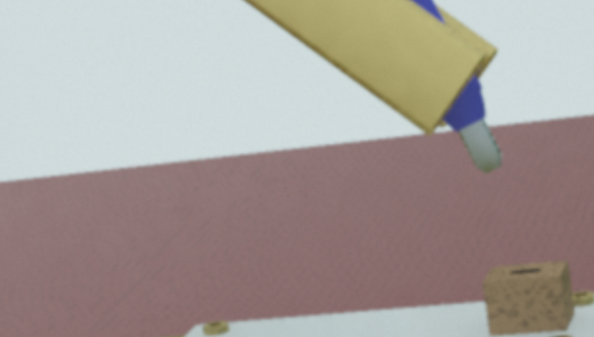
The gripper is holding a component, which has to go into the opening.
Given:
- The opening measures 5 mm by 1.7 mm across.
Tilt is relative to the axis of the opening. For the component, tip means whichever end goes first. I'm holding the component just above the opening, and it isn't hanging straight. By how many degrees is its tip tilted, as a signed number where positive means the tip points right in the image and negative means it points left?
19°

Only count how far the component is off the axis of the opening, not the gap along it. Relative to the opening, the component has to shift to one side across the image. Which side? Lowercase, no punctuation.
right

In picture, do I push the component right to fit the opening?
Yes

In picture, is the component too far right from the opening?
No

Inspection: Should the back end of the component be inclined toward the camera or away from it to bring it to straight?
The back end should be inclined 10° toward the camera.

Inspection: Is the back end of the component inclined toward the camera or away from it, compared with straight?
The back end is inclined 10° away from the camera.
